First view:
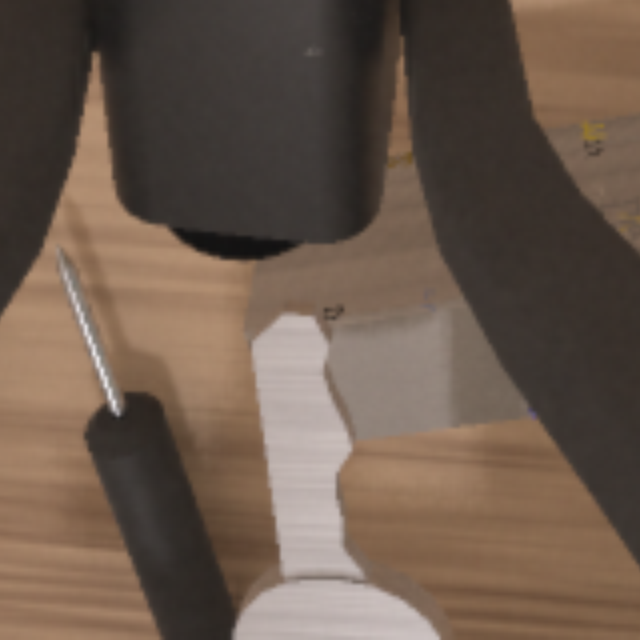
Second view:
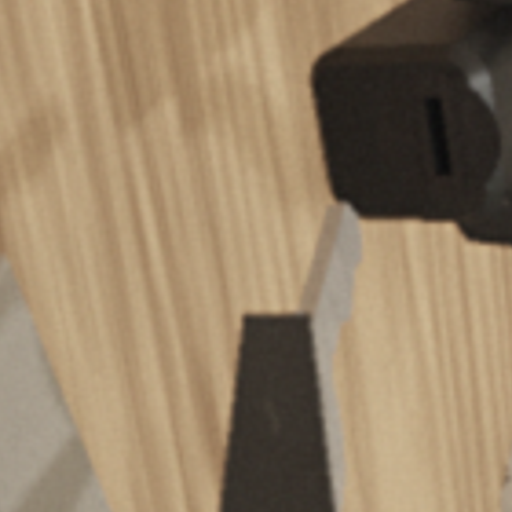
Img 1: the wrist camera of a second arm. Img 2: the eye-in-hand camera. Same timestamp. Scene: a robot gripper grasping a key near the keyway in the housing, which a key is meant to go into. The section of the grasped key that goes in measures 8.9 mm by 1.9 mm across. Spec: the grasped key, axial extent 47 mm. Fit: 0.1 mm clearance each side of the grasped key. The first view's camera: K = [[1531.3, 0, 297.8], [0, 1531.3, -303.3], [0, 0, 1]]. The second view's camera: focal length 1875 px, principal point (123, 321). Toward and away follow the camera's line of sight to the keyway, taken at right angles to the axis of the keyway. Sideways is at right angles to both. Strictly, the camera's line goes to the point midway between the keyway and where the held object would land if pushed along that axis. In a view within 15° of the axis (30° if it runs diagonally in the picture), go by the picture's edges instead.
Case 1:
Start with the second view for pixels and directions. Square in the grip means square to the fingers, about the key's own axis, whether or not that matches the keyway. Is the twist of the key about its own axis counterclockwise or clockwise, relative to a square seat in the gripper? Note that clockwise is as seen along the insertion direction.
Counterclockwise
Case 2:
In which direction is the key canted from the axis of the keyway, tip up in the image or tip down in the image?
Up
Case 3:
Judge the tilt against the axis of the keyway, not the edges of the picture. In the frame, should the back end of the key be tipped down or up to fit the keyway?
up
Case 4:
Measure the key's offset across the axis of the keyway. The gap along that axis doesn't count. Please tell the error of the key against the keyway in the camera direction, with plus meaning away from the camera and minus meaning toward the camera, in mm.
+4 mm
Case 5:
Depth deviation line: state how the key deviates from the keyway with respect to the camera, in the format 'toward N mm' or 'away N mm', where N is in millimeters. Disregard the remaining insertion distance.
away 4 mm
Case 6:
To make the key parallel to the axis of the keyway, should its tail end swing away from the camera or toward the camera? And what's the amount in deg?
Away, 11°
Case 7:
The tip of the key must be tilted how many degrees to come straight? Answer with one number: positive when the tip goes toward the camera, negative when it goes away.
+11°
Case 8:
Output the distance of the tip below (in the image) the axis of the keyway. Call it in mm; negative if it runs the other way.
+2
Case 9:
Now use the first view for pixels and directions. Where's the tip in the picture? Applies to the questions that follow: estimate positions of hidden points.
(299, 308)
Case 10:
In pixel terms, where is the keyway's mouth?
(247, 180)
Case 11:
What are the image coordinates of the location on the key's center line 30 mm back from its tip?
(337, 600)
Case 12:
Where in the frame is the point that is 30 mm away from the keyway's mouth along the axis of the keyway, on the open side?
(259, 403)
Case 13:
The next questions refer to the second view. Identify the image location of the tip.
(350, 227)
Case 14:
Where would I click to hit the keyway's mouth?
(438, 136)
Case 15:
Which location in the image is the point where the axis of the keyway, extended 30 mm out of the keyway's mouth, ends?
(305, 238)
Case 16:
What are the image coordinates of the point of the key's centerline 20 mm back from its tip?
(323, 329)
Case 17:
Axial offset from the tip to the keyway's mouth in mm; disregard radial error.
18 mm
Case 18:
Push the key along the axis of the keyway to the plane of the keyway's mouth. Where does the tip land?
(427, 166)
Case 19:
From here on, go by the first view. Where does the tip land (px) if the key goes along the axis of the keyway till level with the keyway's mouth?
(294, 166)
